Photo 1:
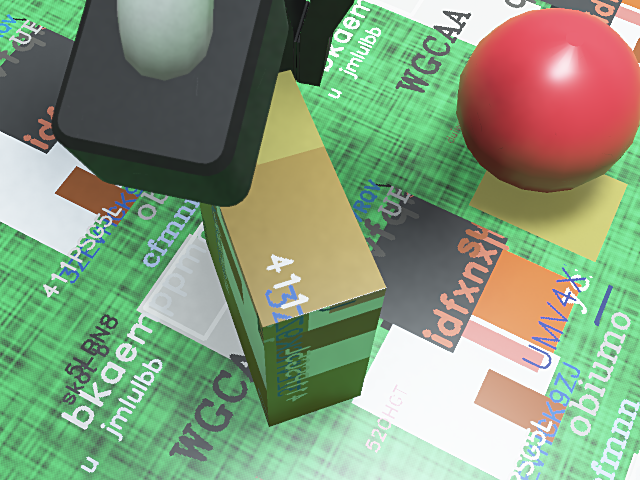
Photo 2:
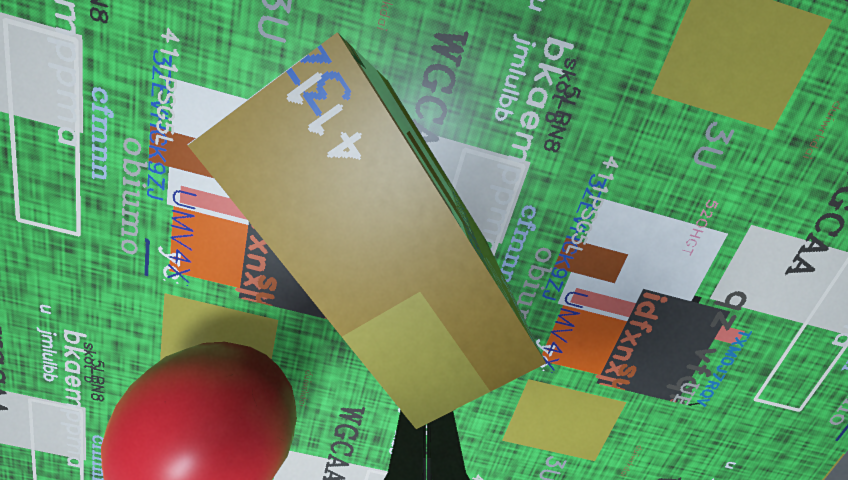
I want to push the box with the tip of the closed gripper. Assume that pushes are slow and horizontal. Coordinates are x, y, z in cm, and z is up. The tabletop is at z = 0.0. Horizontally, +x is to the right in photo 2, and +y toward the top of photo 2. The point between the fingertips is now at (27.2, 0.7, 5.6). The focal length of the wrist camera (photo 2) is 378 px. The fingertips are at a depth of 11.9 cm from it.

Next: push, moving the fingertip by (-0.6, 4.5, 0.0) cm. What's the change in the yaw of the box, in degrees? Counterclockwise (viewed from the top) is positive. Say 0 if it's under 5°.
0

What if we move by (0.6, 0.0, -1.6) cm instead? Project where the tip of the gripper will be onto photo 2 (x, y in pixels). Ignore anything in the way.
(444, 391)

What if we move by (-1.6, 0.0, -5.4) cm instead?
(390, 334)

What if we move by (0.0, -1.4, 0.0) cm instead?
(426, 461)

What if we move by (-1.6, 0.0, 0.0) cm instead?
(375, 427)

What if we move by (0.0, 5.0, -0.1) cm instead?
(427, 279)

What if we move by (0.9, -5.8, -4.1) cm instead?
(446, 456)

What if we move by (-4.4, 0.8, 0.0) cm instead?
(285, 407)

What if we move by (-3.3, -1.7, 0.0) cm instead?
(325, 468)
